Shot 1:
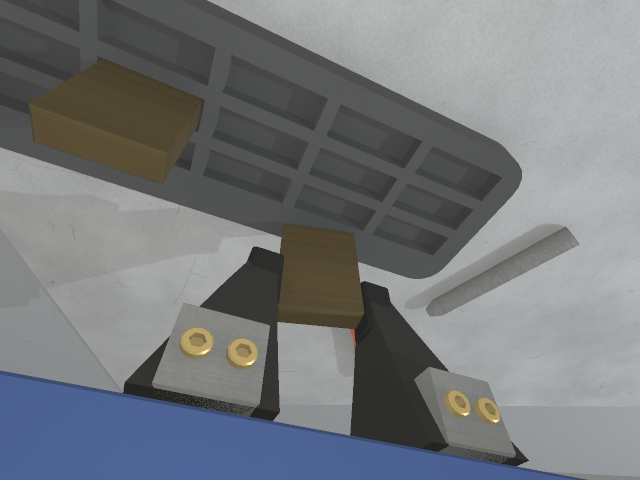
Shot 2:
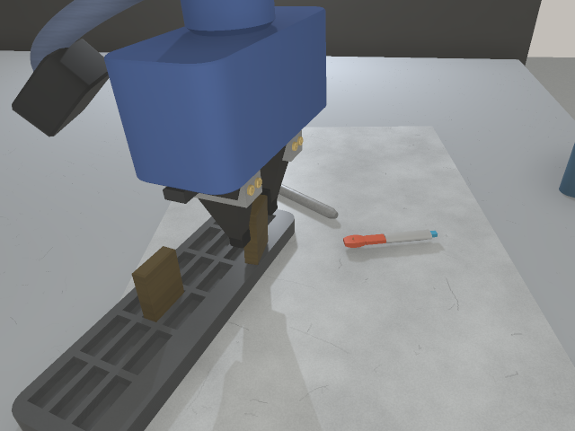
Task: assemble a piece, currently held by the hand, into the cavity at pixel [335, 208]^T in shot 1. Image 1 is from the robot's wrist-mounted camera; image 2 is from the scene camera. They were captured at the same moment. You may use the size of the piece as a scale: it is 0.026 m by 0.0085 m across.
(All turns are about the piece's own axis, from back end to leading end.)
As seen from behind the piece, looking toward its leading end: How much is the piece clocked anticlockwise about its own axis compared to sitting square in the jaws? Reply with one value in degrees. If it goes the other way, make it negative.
13
